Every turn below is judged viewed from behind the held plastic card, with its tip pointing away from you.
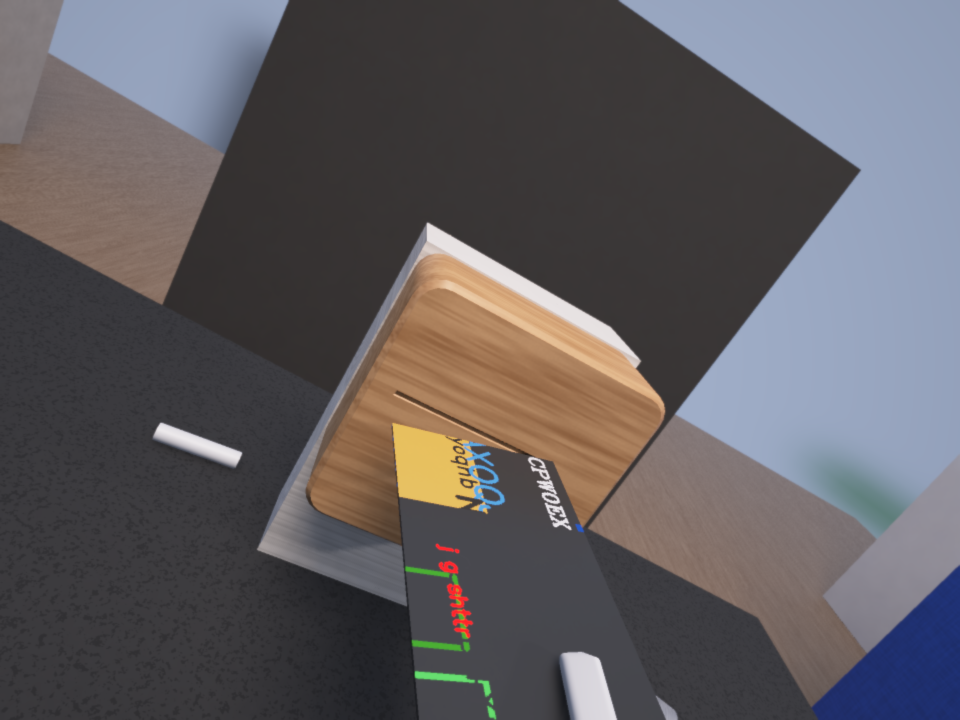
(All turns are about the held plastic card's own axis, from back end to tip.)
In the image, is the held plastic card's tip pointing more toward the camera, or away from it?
away
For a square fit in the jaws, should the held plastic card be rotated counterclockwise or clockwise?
counterclockwise
